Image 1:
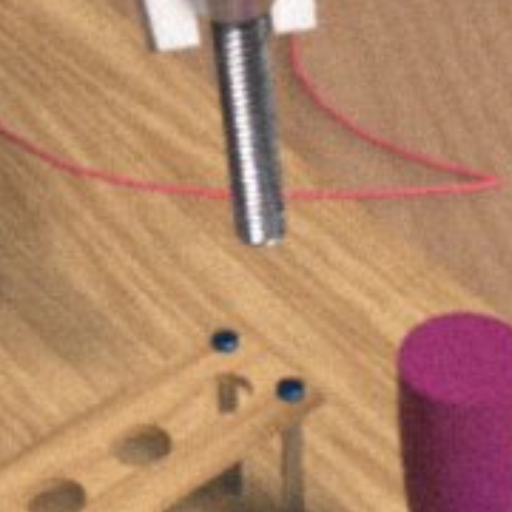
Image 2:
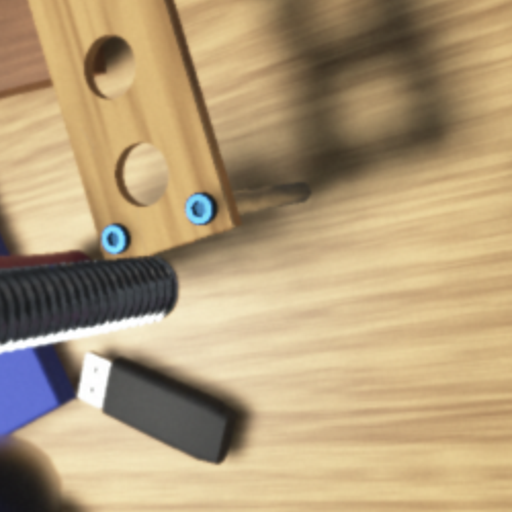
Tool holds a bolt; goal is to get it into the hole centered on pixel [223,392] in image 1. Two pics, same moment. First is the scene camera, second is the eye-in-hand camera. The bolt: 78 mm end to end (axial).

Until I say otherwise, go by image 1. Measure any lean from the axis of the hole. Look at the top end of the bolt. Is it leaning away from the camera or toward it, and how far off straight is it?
Toward the camera, 3 degrees
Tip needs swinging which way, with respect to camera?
Toward the camera.
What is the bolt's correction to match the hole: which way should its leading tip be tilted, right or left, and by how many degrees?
Left, 3 degrees
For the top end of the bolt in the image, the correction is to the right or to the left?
right
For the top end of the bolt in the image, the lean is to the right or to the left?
left
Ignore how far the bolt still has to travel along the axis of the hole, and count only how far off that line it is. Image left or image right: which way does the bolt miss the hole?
Image right
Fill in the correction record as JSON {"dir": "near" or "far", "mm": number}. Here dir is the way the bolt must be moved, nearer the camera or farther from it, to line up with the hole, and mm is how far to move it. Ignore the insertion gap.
{"dir": "near", "mm": 24.8}
